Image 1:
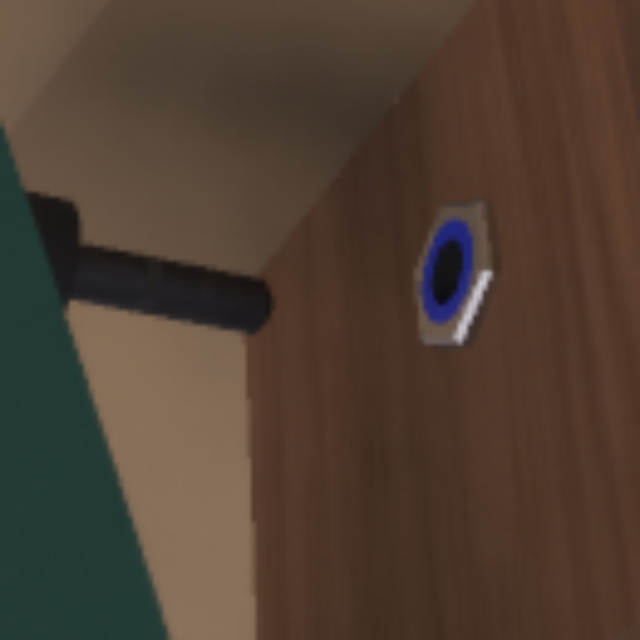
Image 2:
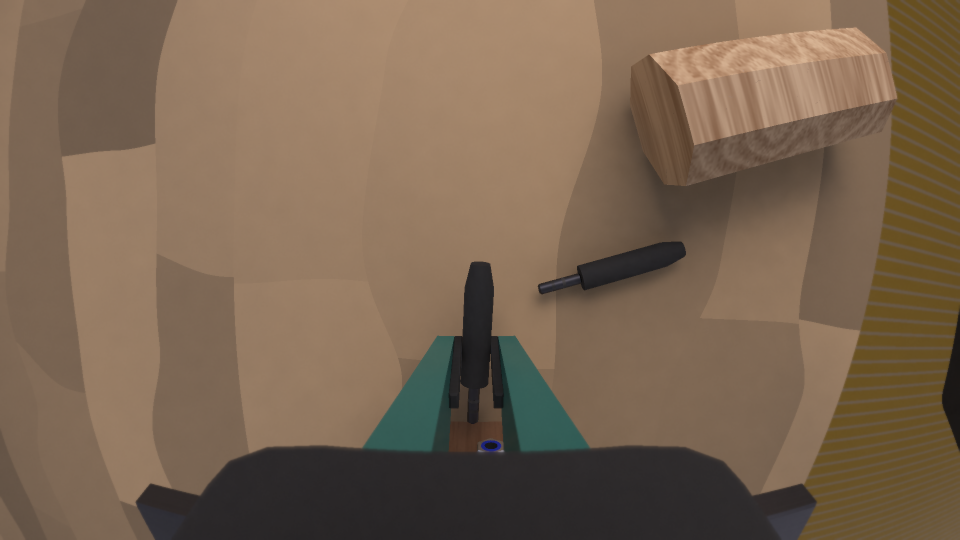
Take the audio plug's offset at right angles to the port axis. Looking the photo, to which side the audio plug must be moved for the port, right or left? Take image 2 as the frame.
Right
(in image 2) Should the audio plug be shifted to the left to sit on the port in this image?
No
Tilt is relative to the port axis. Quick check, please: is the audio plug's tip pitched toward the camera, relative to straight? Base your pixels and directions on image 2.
No
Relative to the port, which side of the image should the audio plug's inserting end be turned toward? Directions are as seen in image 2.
Right
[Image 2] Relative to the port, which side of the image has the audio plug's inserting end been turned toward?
Left
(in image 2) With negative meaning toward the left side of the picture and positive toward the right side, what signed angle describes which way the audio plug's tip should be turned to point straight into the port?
+3°
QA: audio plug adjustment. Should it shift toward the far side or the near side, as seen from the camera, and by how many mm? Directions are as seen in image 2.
Far side, 1.3 mm
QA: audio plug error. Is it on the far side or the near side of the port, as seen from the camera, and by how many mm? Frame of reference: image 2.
Near side, 1.3 mm
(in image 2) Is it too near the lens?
Yes
